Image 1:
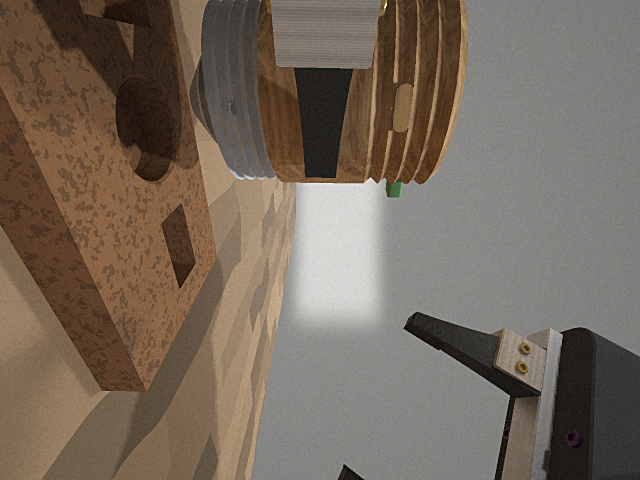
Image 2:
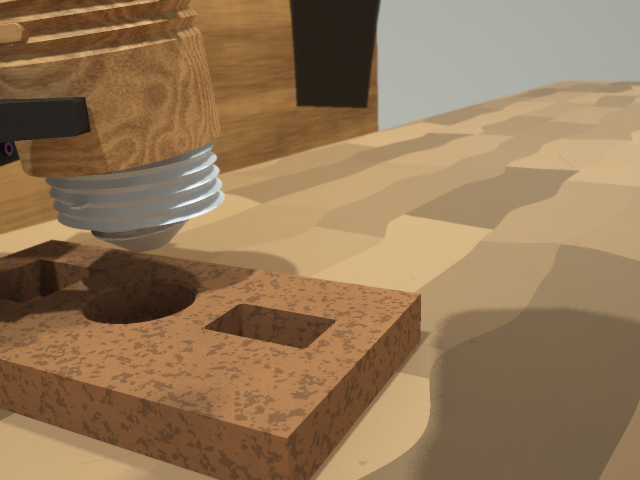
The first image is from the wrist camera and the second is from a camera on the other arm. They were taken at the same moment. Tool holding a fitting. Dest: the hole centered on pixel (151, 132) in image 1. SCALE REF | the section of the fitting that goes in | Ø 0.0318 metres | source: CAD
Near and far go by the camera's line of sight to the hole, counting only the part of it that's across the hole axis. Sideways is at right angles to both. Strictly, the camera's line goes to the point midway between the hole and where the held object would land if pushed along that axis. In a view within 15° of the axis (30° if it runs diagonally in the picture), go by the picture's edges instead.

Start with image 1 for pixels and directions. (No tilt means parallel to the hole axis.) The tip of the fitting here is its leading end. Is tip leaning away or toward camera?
away

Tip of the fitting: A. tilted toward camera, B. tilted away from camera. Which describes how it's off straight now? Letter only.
B

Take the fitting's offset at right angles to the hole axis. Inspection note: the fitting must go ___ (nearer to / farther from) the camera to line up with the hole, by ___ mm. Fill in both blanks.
Nearer to, 14.3 mm

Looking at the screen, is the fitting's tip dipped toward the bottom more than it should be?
Yes

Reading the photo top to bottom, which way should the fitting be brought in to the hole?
Toward the bottom
